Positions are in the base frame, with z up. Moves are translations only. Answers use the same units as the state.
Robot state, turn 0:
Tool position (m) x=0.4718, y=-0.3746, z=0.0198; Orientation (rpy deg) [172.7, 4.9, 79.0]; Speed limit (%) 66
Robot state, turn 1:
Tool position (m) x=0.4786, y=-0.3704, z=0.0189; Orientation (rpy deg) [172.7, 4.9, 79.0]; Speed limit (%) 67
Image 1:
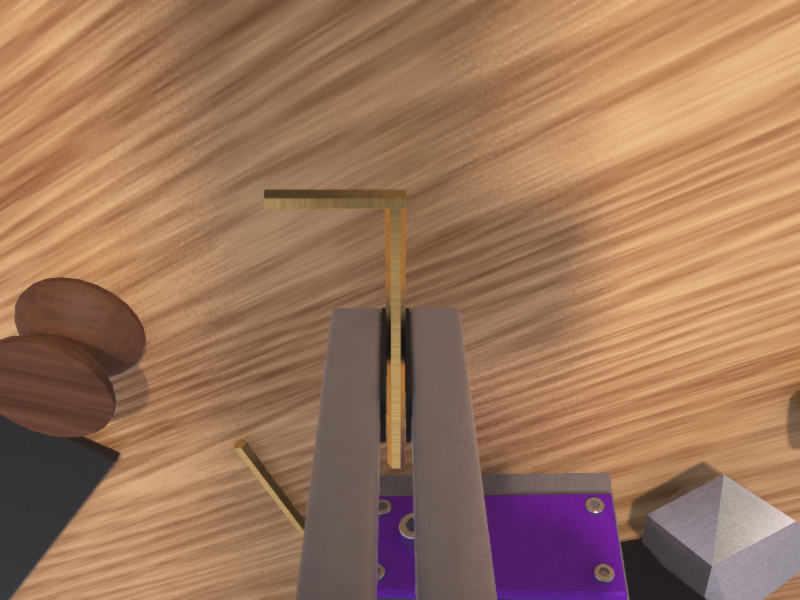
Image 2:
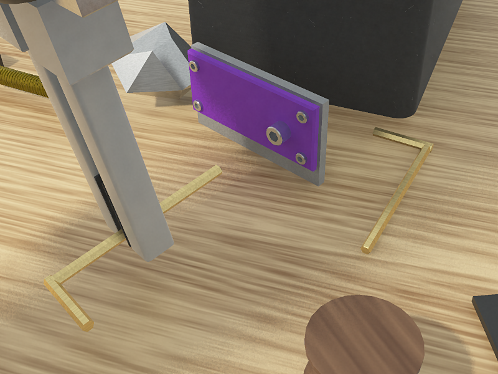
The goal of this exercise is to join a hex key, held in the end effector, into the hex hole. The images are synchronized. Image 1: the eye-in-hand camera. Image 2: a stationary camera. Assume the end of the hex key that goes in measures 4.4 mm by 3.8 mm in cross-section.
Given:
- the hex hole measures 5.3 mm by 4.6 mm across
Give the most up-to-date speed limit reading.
67%

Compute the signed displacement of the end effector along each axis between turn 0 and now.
x=0.0068, y=0.0042, z=-0.0009

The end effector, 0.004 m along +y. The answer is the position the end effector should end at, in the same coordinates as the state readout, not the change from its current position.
x=0.4786, y=-0.3664, z=0.0189
